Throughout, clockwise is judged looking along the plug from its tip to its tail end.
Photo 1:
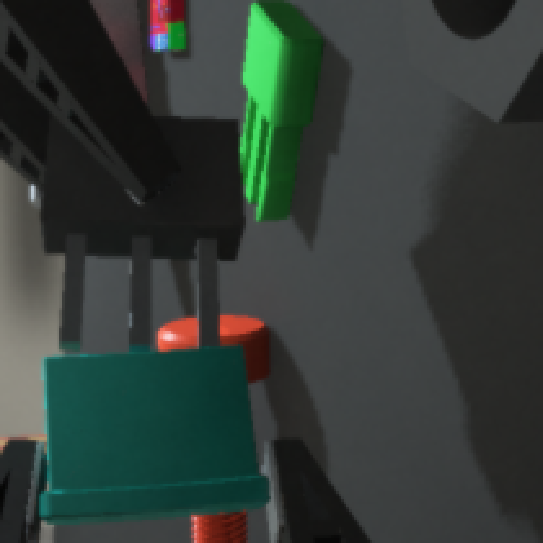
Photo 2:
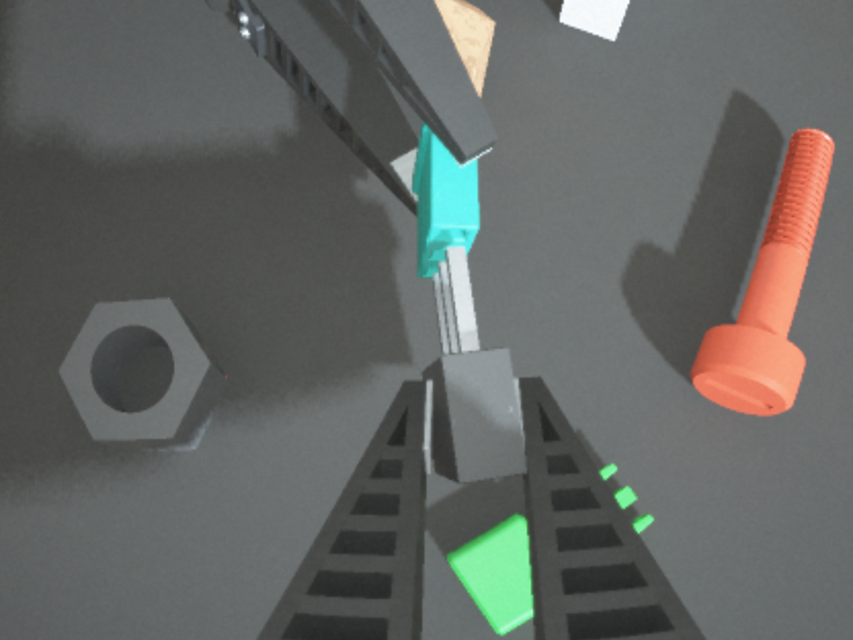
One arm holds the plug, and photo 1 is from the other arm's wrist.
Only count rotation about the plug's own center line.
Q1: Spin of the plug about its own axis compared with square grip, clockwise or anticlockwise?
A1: anticlockwise

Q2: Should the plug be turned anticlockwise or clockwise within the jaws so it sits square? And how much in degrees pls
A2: 10° clockwise
